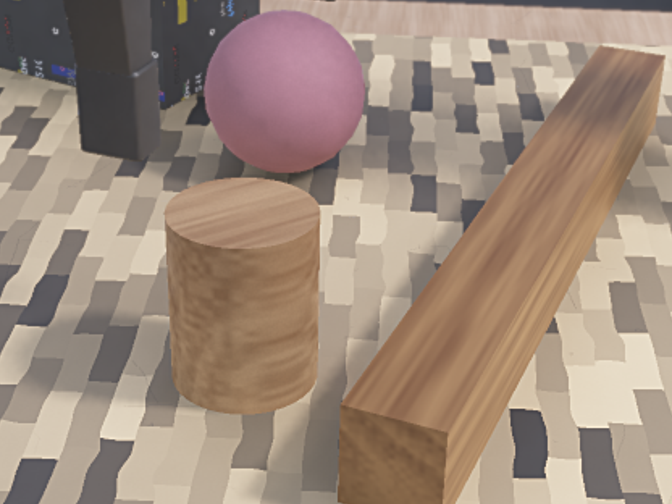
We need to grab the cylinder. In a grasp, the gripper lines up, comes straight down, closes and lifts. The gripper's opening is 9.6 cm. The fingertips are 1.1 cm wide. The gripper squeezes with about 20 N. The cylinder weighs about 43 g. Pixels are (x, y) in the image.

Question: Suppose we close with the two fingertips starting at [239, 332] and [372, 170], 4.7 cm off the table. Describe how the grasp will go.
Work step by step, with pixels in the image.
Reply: Way in: clear.
The fingers overlap it by 0.5 cm from their tips.
They meet a corner or a slope.
That's too steep for friction to hold.
Answer: It slips out as the fingers close.
